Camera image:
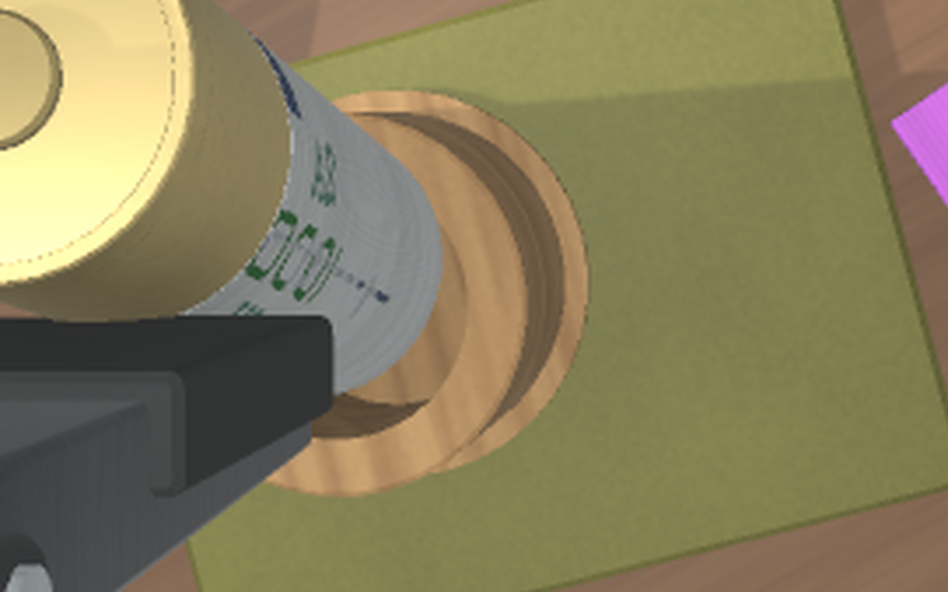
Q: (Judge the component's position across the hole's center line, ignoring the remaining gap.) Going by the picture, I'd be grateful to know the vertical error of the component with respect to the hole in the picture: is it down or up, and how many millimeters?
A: Up, 3.7 mm

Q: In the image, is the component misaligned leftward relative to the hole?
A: Yes

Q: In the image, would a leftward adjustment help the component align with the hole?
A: No

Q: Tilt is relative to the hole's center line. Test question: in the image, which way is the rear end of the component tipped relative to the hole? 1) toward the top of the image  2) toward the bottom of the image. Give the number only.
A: 1
